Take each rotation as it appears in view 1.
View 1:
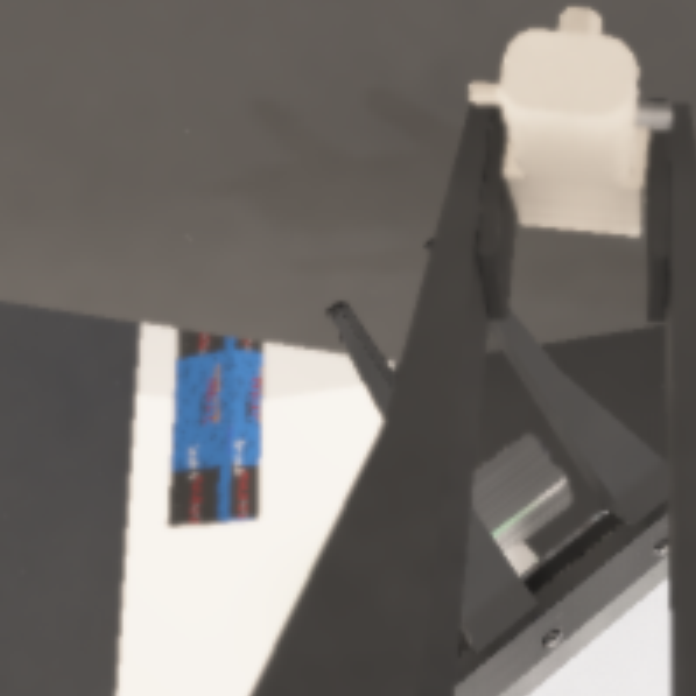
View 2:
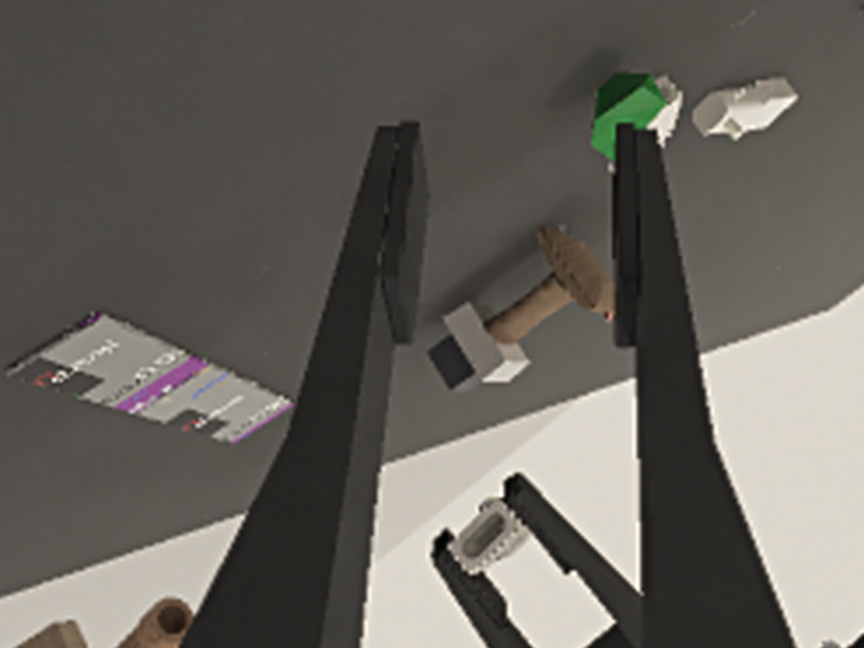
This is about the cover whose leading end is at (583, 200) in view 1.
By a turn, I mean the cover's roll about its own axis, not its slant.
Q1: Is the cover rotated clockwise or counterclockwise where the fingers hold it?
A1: clockwise

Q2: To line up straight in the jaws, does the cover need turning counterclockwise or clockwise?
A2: counterclockwise
